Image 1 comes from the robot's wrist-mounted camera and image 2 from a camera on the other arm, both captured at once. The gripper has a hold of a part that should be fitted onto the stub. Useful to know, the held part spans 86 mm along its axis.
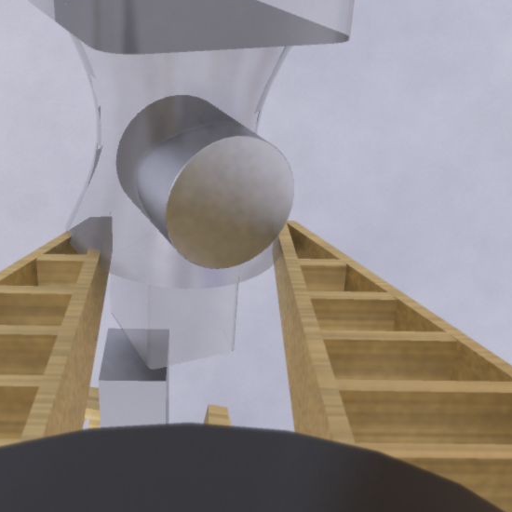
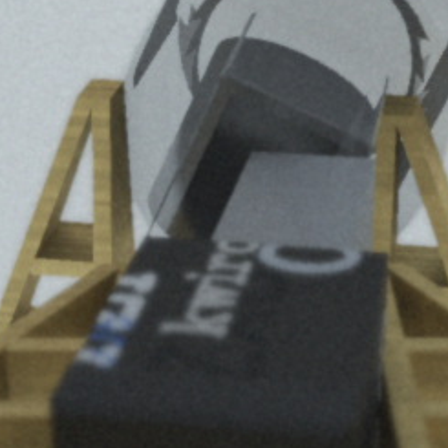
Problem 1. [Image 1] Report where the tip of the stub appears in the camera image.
(135, 353)

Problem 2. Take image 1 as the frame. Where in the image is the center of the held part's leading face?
(170, 330)

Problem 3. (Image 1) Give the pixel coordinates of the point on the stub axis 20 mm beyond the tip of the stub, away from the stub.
(134, 254)

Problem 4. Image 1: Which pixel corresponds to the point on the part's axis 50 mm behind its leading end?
(178, 51)

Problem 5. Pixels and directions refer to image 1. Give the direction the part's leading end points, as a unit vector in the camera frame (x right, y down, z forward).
[-0.05, 0.91, 0.42]

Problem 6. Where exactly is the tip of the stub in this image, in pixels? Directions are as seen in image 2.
(312, 235)

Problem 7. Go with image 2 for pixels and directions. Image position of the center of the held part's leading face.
(255, 198)

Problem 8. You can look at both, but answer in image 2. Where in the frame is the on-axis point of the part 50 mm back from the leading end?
(314, 37)

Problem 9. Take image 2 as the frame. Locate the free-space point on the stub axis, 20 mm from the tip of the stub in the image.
(337, 158)

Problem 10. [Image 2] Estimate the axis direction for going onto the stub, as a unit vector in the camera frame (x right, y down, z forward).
[-0.17, 0.42, -0.89]

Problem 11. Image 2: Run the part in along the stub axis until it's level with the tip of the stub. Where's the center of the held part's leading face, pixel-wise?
(248, 214)

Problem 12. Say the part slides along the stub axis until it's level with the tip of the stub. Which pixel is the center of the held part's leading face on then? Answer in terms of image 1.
(170, 348)

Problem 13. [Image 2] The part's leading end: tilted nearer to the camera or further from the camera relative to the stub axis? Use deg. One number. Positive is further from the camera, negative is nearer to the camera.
0

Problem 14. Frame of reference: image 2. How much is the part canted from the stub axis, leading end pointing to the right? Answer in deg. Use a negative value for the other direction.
1

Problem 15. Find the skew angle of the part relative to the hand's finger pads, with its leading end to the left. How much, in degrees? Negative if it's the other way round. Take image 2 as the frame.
-1

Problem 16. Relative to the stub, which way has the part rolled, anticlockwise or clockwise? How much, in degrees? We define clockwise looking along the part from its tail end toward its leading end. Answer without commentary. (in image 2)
Anticlockwise, 24°

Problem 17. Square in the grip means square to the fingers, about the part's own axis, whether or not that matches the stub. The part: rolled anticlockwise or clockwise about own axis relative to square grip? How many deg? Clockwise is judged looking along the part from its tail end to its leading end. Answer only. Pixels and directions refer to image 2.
Anticlockwise, 24°

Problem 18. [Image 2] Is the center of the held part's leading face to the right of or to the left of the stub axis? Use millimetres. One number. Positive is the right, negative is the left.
-6

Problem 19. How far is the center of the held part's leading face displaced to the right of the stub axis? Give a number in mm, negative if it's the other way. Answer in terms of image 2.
-6
